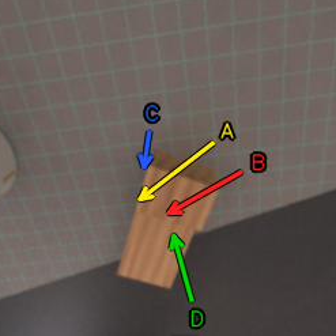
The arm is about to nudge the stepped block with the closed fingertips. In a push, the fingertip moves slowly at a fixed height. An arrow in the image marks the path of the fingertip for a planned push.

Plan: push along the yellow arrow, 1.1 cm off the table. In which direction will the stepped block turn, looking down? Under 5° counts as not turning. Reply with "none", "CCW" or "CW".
CCW

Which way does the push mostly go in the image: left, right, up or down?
left
